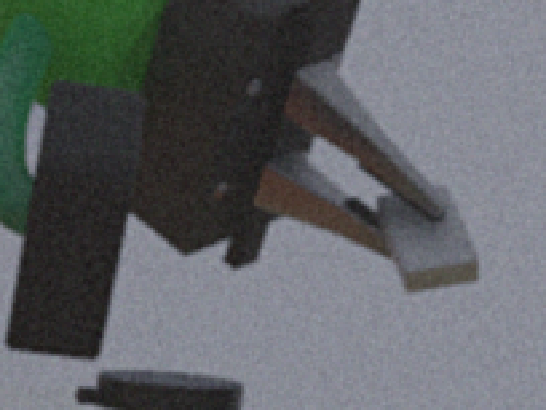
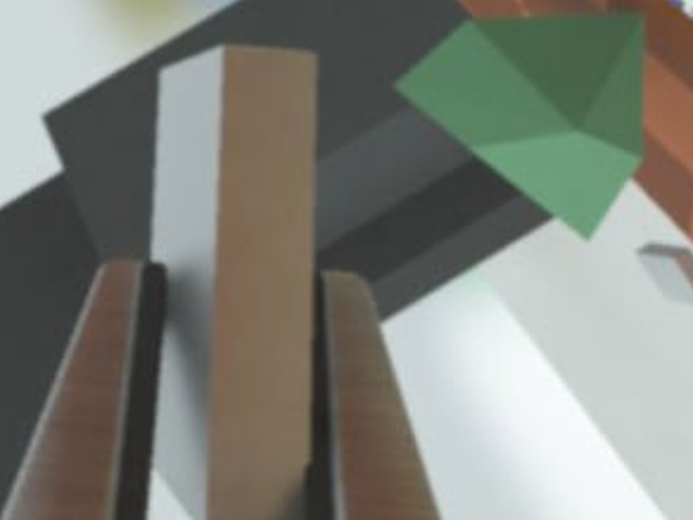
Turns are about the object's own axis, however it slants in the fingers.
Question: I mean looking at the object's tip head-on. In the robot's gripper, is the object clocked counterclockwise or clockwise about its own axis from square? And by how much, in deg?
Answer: Counterclockwise, 18°

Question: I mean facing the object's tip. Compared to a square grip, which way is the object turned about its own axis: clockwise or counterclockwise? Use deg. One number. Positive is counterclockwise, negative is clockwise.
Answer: 18

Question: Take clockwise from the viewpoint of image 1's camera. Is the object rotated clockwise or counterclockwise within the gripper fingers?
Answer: Counterclockwise
